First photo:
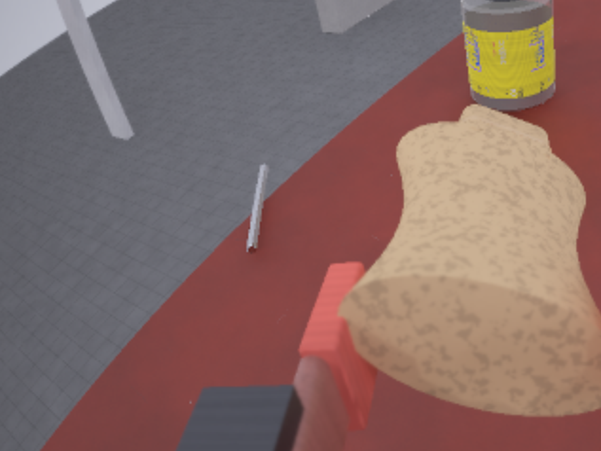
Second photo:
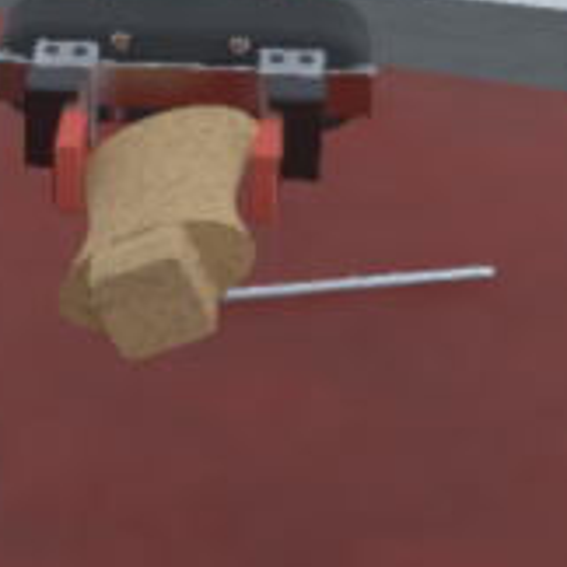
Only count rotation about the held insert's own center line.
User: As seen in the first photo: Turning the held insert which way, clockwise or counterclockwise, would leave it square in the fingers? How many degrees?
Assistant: counterclockwise, 26°

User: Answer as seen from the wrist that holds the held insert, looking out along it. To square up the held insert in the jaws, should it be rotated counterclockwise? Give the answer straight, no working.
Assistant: yes
